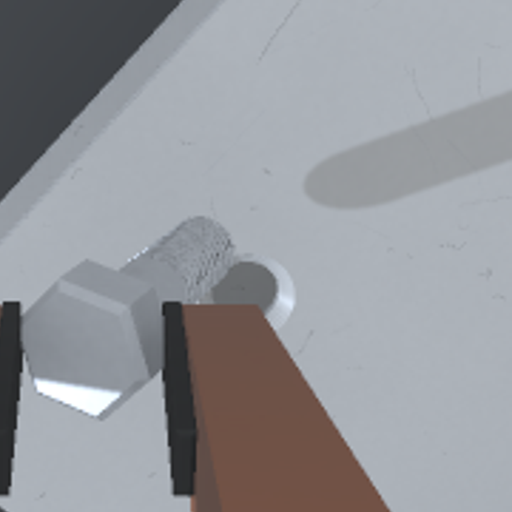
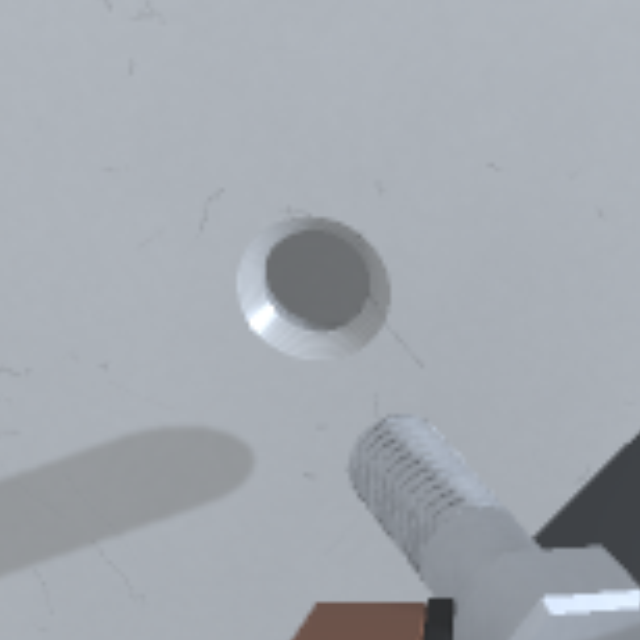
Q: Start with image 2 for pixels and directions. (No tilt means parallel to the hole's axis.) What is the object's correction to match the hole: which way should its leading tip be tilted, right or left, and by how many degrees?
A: Right, 25.3 degrees

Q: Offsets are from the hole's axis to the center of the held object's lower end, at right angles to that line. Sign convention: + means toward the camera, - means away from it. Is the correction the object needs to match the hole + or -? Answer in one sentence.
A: The correction is +.

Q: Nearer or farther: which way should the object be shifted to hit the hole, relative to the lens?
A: Nearer

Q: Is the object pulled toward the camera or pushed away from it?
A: pushed

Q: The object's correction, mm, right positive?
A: -6.5 mm
